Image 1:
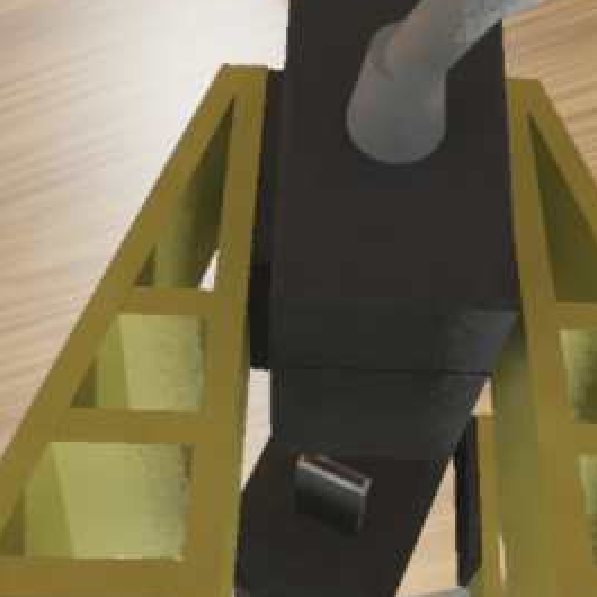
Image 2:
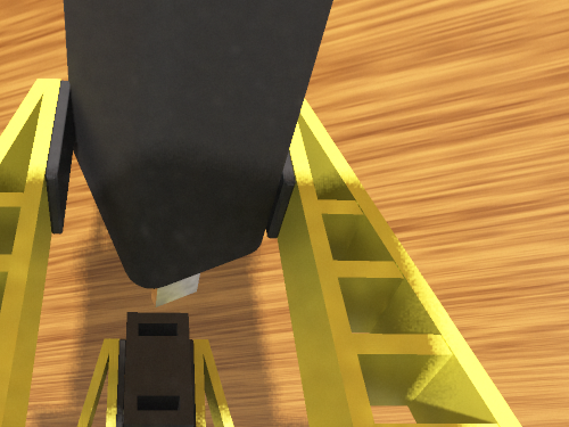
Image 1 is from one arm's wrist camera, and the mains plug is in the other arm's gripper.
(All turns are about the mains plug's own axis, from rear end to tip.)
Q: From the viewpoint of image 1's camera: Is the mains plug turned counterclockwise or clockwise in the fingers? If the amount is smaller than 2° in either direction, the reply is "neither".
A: clockwise

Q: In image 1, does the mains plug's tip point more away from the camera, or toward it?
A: toward
